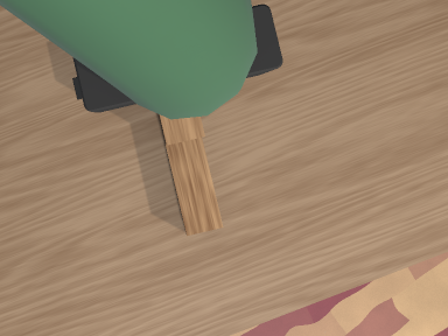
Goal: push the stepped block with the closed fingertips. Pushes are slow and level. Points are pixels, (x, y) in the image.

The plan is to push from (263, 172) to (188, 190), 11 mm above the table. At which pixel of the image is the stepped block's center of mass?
(185, 149)

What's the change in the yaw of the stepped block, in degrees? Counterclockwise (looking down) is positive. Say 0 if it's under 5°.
-27
